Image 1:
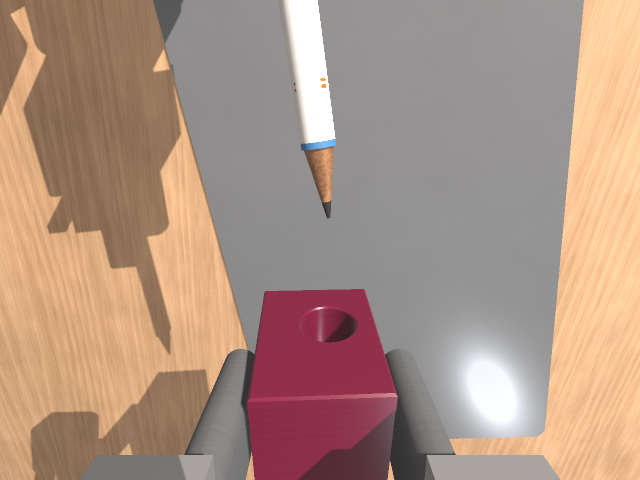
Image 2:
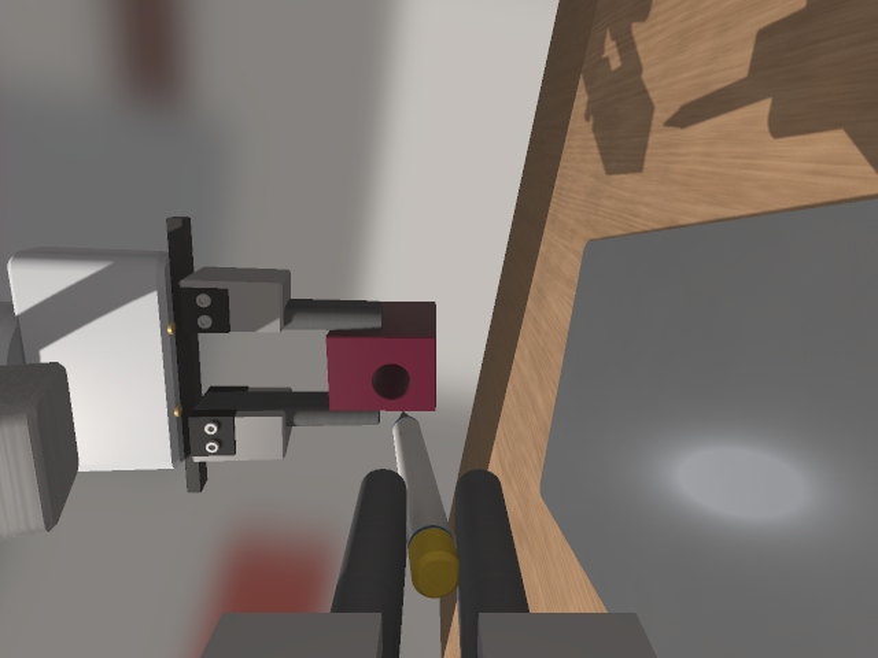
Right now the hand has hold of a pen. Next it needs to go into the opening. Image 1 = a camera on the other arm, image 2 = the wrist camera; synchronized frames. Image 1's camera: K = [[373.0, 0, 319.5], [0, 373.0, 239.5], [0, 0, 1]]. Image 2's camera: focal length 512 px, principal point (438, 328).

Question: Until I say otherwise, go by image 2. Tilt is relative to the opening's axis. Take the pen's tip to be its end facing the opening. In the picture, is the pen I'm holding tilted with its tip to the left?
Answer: Yes
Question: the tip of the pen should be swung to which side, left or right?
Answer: right
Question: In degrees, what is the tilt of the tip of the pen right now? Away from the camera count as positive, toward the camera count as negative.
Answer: +9°
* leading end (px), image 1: (328, 217)
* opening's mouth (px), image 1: (328, 323)
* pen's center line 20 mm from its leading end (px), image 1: (317, 138)
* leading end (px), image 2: (403, 412)
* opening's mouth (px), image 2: (391, 381)
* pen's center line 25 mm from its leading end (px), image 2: (408, 436)
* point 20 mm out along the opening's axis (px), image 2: (387, 402)
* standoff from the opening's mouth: 28.5 mm
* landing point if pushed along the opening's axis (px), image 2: (407, 382)
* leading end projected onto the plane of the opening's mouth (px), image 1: (327, 310)
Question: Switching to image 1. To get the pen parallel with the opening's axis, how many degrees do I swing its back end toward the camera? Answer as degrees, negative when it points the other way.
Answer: 6
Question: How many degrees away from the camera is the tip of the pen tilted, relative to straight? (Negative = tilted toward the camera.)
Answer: -6°
